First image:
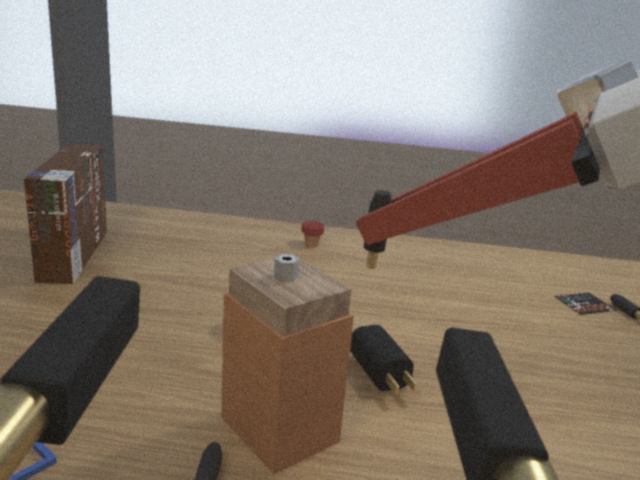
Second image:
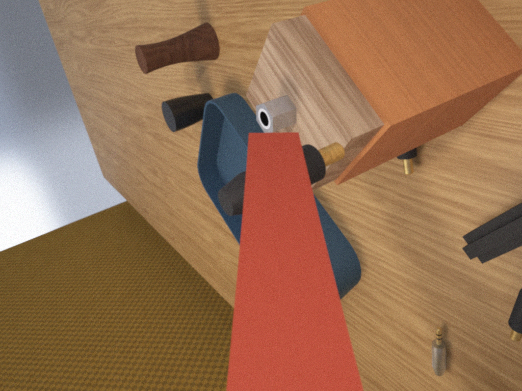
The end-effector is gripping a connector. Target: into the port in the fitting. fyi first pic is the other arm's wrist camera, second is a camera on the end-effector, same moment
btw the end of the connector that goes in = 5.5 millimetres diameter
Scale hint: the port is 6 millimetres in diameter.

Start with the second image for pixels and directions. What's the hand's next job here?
Tilt the connector's rear end 2° to the far side, pivoting on its tip. Move the connector 1.91 cm toward the top of the picture and 4.02 cm to the far side. Then push it straight in.
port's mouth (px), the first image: (287, 258)
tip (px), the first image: (371, 267)
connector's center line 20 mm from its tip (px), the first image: (376, 232)
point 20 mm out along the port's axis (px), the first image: (289, 223)
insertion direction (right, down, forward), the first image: [-0.08, 0.93, 0.36]
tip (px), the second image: (340, 149)
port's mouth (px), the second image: (264, 118)
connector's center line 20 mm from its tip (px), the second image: (288, 173)
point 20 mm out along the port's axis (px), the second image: (218, 135)
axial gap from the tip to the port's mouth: 0.14 cm
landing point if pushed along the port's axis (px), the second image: (343, 148)
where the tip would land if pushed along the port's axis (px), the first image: (370, 270)

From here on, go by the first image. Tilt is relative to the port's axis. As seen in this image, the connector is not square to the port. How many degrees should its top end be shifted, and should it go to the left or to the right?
2 degrees, to the left

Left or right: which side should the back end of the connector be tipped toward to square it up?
Left
